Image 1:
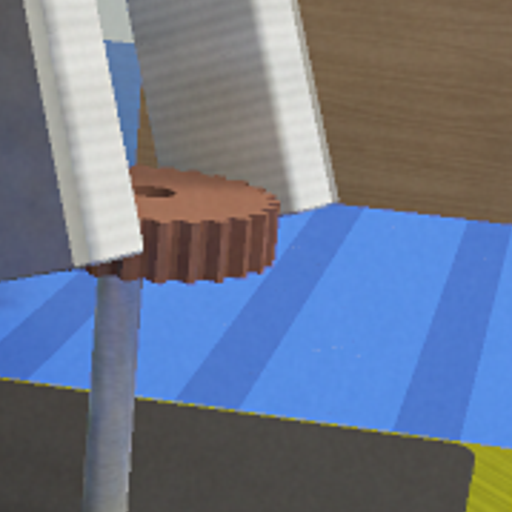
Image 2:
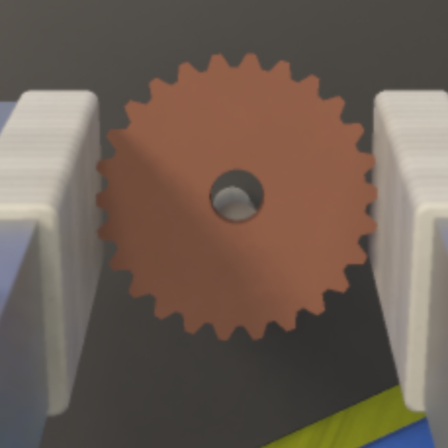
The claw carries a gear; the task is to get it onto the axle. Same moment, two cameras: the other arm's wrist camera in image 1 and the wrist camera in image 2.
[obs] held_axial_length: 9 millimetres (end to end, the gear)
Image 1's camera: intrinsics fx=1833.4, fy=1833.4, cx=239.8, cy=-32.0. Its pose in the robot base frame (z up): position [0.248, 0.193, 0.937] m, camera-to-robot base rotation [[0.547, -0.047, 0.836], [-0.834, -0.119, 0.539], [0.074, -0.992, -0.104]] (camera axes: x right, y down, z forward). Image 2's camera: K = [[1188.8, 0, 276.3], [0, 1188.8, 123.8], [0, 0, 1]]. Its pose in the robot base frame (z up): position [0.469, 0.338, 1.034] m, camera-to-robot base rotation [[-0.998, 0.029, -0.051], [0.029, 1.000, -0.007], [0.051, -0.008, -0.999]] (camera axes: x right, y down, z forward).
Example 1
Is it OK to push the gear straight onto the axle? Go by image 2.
Not yet. Move the gear 4.6 mm down in the image. Then slide it straight on.
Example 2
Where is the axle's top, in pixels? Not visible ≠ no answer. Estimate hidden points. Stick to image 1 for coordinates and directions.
(122,245)
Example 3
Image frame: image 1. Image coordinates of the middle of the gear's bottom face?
(146,248)
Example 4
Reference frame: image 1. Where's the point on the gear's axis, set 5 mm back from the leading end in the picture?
(149,215)
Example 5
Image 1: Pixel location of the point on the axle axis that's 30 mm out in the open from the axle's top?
(135,48)
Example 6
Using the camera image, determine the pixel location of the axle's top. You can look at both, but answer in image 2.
(236,226)
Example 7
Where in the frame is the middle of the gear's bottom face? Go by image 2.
(237,193)
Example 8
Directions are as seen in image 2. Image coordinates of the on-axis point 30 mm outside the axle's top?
(240,246)
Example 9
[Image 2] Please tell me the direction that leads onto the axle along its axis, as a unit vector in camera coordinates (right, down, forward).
[-0.05, 0.01, 1.00]
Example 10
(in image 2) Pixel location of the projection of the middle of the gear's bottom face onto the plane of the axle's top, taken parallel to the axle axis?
(237,193)
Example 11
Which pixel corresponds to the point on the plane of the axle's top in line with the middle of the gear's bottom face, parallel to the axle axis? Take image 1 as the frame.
(146,251)
